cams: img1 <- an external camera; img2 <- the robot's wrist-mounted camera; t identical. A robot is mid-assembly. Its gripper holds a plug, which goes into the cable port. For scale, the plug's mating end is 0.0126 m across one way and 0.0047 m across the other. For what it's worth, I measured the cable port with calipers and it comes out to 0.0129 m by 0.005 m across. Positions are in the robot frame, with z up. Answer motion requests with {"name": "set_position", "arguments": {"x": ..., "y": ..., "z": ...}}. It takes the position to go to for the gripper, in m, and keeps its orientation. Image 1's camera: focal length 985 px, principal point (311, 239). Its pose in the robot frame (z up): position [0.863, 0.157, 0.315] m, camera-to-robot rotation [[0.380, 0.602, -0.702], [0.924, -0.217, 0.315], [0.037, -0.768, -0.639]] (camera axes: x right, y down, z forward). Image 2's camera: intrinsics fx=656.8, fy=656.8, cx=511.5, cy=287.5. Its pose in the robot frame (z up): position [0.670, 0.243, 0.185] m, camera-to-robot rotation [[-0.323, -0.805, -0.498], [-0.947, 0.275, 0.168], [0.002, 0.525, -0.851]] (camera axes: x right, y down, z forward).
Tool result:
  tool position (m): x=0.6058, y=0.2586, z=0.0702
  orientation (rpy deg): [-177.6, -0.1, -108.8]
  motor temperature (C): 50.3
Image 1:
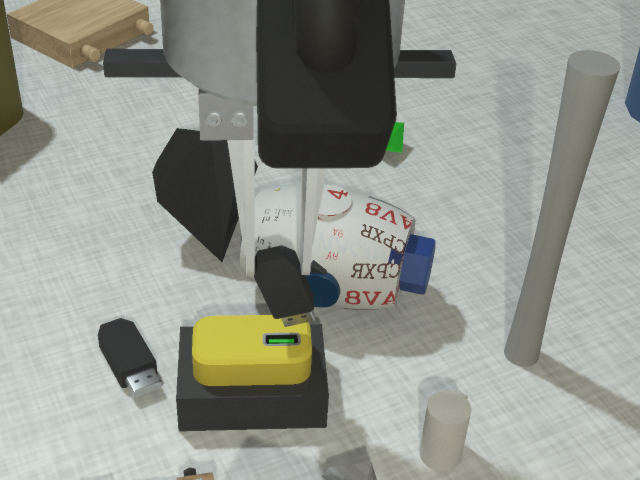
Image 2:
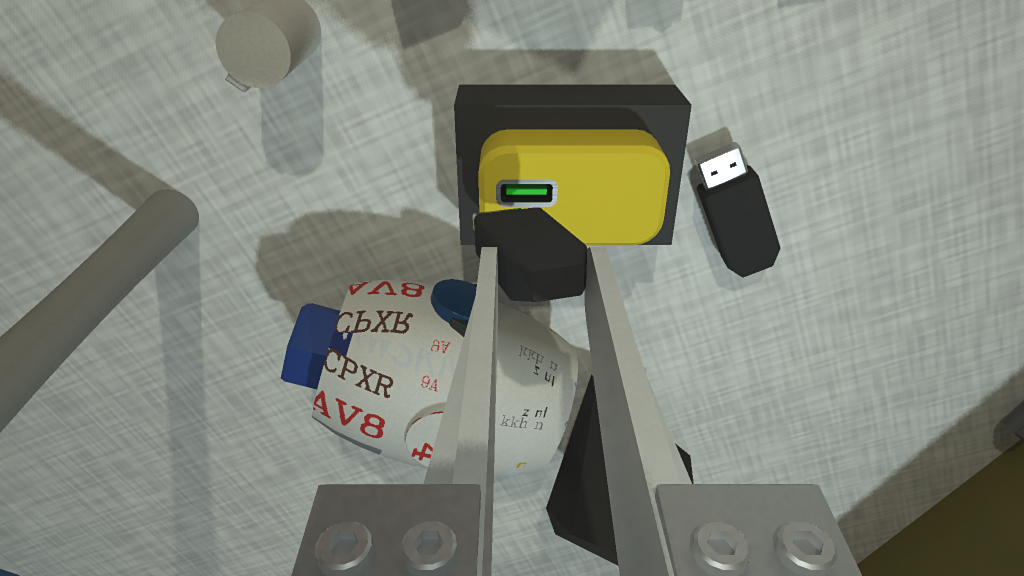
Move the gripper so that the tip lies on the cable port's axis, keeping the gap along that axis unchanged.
{"name": "set_position", "arguments": {"x": 0.6071, "y": 0.2506, "z": 0.0702}}
